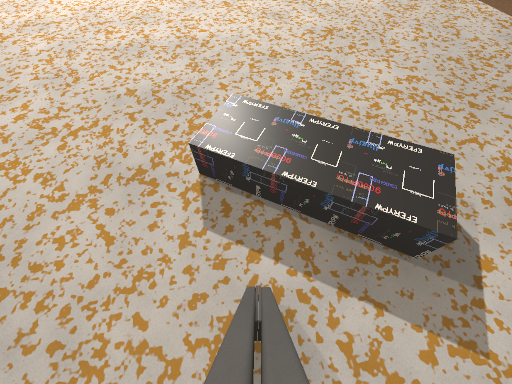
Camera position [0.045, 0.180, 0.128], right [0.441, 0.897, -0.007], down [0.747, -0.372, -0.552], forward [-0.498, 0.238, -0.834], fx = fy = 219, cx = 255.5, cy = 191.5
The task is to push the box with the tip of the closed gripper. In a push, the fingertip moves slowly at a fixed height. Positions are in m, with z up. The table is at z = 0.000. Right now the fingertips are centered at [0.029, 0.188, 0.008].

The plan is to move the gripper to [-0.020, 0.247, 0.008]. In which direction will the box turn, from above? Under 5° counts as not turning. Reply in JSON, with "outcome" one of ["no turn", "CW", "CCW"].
{"outcome": "no turn"}

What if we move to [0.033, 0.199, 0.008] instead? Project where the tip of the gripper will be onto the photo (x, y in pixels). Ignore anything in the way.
[281, 290]
